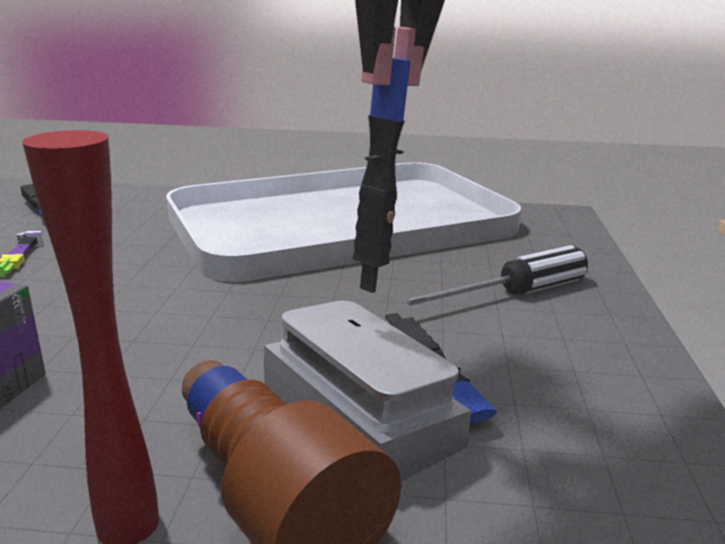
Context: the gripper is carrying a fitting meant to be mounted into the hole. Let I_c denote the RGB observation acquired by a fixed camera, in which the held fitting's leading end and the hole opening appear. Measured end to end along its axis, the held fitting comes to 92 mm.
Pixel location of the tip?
(367, 290)
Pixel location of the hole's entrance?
(354, 323)
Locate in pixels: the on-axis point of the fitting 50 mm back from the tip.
(380, 170)
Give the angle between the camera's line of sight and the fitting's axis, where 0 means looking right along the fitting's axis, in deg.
68°
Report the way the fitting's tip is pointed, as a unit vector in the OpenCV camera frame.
[-0.10, 0.93, 0.35]
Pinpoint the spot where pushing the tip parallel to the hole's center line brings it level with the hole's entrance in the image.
(363, 326)
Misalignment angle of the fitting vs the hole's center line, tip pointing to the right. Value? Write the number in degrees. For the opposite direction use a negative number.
0
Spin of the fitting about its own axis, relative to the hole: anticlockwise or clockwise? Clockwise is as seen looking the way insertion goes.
Anticlockwise
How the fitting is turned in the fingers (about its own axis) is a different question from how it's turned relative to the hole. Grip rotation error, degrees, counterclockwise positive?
+16°
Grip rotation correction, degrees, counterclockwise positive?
-16°
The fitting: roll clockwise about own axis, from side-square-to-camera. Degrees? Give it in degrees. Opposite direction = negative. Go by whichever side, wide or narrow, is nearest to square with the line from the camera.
34
